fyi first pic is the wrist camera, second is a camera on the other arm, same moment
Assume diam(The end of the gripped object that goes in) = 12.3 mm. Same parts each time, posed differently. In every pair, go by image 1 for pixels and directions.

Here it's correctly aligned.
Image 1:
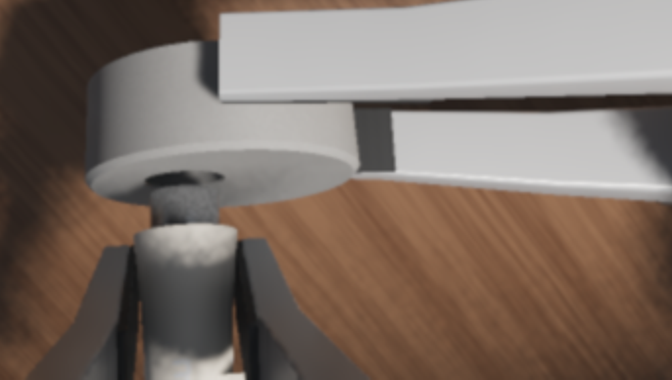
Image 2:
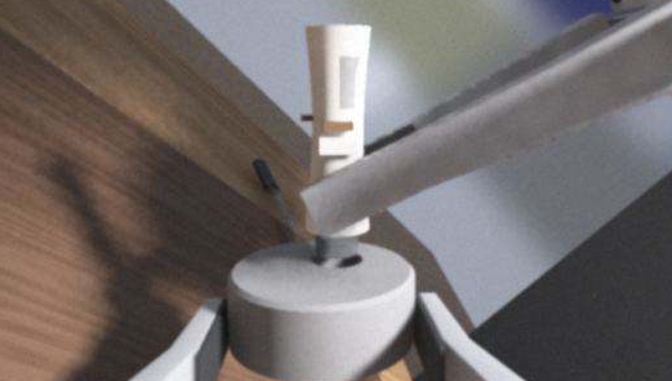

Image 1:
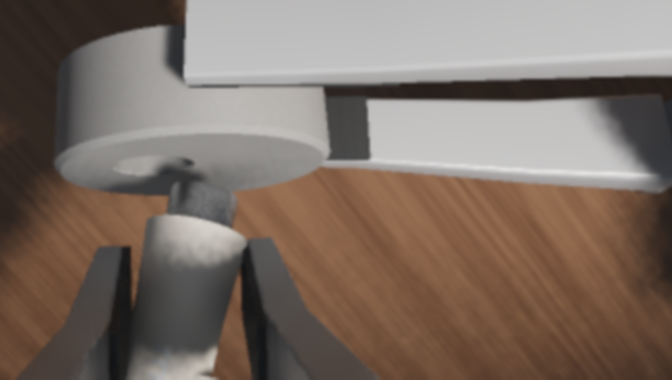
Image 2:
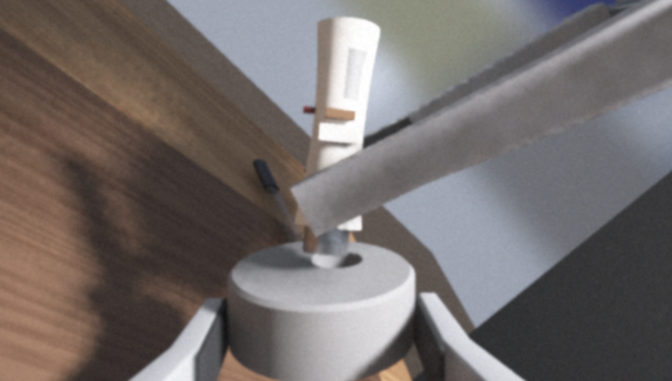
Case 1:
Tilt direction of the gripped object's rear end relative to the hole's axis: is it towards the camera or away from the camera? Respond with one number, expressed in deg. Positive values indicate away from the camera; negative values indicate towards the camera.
-5
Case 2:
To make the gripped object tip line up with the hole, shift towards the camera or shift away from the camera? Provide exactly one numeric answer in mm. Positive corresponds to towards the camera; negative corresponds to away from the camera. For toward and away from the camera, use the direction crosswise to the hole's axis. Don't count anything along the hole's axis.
+2.6
